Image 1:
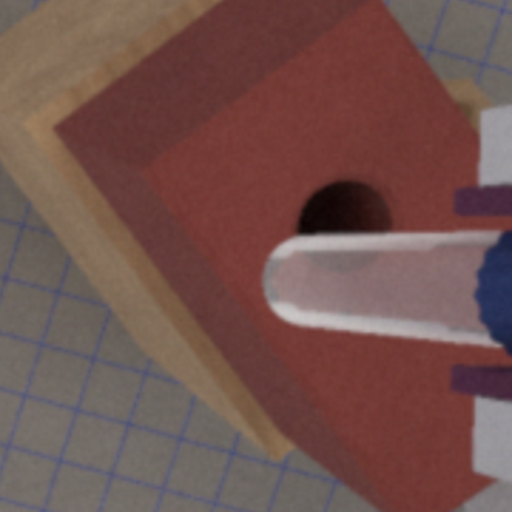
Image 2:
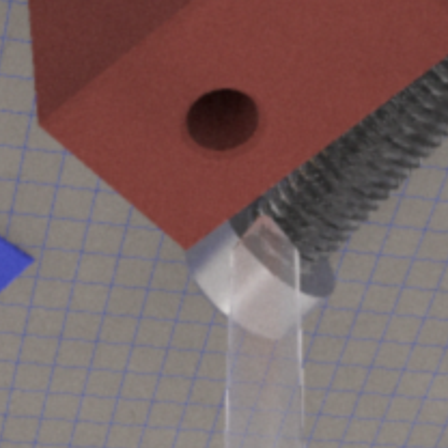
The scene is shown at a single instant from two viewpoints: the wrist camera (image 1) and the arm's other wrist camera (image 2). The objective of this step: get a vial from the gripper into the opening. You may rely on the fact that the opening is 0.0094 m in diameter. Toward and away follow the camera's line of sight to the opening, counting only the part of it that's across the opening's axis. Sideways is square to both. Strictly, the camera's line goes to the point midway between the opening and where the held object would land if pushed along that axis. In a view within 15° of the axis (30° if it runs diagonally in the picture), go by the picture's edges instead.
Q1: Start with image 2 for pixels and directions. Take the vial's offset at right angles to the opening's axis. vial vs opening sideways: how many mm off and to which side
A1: 2.0 mm, right

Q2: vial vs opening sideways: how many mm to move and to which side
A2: 2.0 mm, left

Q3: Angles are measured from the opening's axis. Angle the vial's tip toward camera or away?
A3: toward

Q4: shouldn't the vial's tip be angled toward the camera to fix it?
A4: yes

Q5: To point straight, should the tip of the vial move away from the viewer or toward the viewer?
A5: toward

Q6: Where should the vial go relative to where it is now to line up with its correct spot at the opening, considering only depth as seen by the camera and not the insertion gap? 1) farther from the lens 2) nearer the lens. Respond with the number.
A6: 2

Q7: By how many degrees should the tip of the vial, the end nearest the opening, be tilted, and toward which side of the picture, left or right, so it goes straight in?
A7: 9° to the left

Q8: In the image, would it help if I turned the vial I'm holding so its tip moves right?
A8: No

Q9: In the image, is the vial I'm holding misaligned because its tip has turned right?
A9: Yes
